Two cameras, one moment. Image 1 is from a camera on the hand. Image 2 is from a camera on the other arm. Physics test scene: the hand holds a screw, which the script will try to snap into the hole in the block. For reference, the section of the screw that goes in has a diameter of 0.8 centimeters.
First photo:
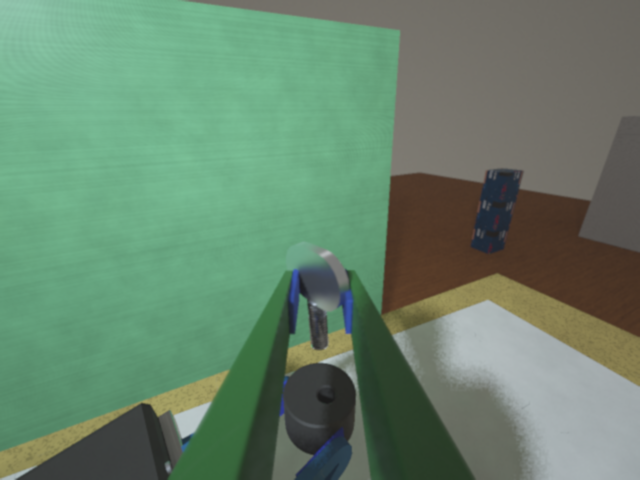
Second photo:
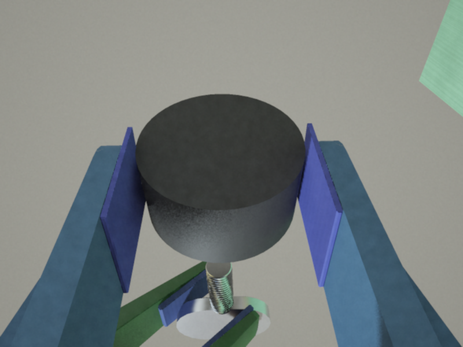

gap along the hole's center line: 29.0 mm
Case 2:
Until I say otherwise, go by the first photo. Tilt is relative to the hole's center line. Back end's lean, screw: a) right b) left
b
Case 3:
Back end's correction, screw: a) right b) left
a
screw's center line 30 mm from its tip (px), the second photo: (222, 313)
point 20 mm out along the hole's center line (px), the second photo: (209, 243)
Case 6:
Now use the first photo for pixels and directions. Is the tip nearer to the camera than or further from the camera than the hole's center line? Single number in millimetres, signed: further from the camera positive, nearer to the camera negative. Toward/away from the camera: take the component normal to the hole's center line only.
0.5
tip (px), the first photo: (319, 344)
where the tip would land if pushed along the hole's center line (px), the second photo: (216, 204)
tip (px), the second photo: (218, 266)
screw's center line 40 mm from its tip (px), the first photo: (313, 260)
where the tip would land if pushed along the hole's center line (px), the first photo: (320, 393)
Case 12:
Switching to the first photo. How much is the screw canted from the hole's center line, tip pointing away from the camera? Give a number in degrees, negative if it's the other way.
0
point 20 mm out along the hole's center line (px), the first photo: (326, 361)
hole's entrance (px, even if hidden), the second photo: (206, 197)
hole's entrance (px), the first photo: (326, 394)
